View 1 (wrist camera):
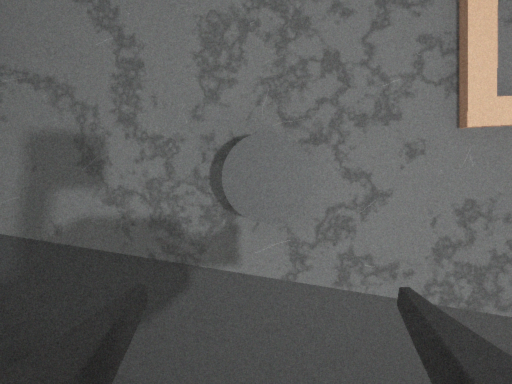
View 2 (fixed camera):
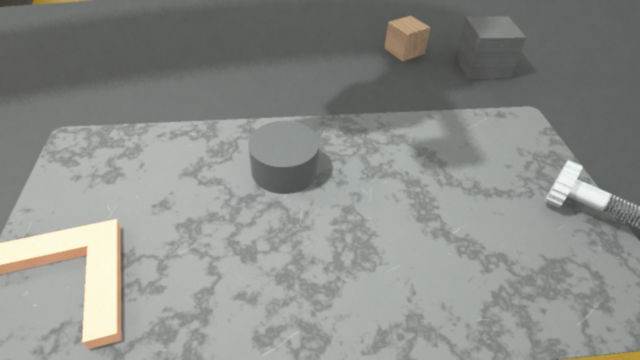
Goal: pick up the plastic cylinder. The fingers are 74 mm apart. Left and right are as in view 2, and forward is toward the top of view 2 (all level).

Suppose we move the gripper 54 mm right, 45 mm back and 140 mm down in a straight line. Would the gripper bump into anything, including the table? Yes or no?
Yes
